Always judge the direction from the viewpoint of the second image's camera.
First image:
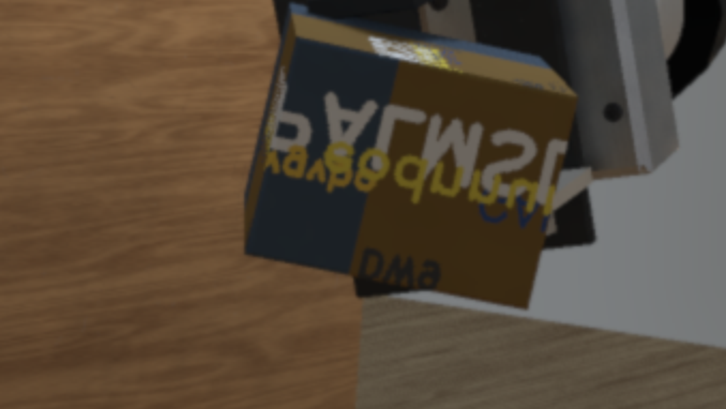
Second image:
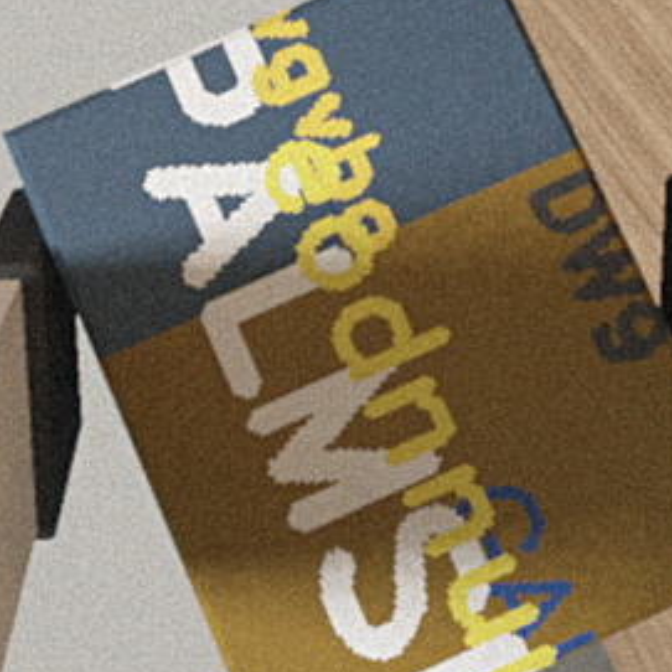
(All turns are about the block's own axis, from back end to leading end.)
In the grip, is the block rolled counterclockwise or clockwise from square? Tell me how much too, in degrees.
23° counterclockwise
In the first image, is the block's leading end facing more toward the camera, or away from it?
toward
